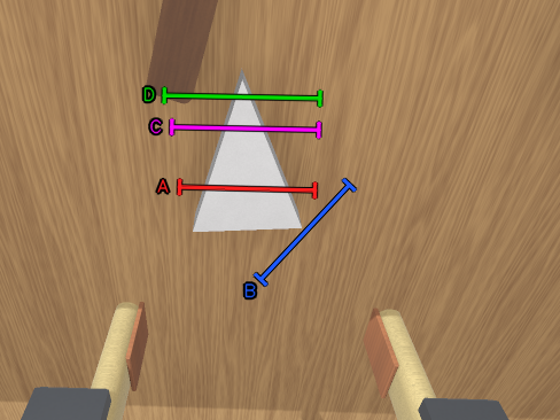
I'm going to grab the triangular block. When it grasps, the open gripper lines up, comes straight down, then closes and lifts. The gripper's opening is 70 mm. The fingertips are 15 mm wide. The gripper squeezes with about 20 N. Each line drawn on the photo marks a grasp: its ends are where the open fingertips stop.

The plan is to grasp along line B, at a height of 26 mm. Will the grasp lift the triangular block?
No
